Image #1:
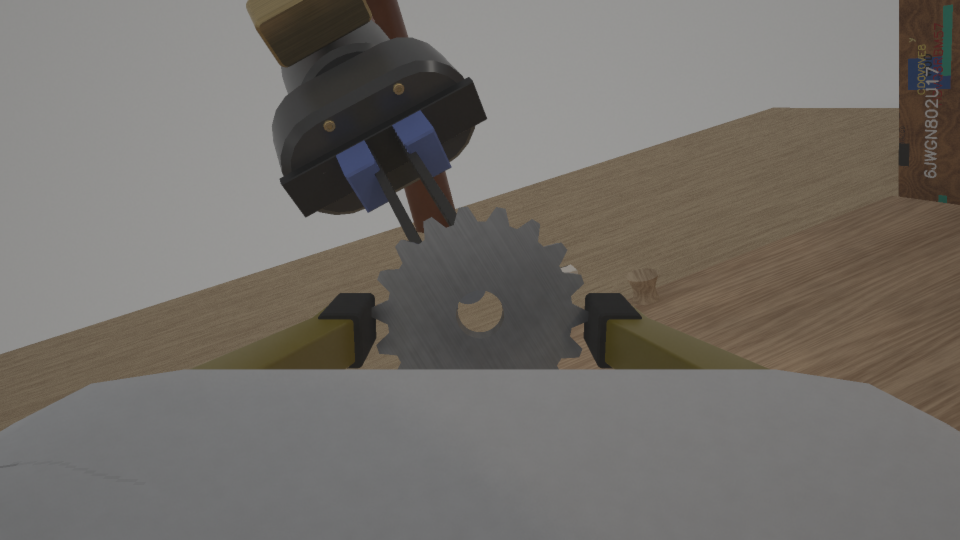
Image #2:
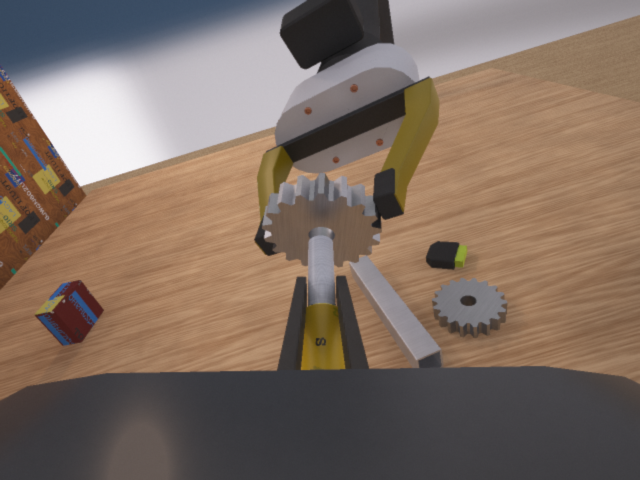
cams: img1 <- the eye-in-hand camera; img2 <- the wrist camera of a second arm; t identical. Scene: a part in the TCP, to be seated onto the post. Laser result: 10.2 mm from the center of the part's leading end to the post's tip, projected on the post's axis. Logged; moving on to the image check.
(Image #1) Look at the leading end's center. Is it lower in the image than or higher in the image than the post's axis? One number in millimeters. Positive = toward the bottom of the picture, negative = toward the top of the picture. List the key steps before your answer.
Leading end at (479, 309), post at (468, 285)
Gap along the axis ≈ 10.2 mm
Pushed straight on, it lands at (477, 306)
Its miss has a component of 20.7 px toward the bottom of the picture
Scale that way ≈ 3.41 px/mm
Offset = 20.7 / 3.41 = 6.1 mm
Final answer: 6.1

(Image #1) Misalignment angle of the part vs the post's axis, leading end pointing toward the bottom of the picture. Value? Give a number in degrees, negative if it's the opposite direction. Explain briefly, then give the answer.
Leading end at (479, 309)
10 mm back along its center line: (479, 313)
If it were straight, that would be at (482, 313)
The difference has a component of 0.0 px toward the bottom of the picture
At about 3.84 px/mm, that's 0.0 / 3.84 = 0.0 mm
Its rear end leans asin(0.0 / 10) = 0° that way
Final answer: 0
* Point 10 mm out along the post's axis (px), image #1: (470, 287)
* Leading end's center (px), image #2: (321, 235)
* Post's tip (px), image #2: (320, 243)
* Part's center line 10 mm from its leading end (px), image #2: (322, 219)
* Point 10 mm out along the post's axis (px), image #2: (320, 226)
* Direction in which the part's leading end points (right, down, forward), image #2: [-0.05, 0.79, -0.61]
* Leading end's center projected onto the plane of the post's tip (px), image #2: (322, 252)

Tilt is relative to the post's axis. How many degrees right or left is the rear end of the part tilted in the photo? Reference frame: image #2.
4° right.

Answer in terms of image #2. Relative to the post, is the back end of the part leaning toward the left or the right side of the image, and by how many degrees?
Toward the right side, 4 degrees
